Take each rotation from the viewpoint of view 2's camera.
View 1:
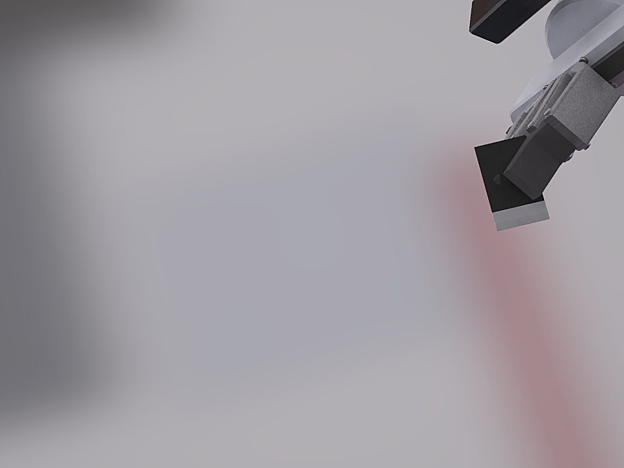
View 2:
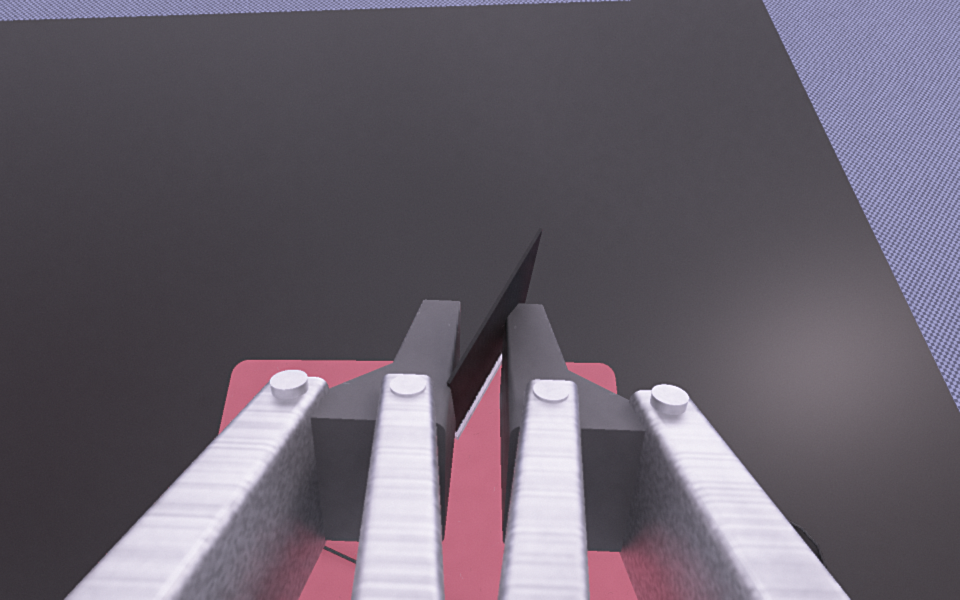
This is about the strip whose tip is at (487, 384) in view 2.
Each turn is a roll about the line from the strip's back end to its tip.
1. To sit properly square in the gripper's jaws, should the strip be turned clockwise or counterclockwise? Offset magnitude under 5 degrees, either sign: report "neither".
Counterclockwise
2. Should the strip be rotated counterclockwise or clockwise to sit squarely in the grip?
Counterclockwise
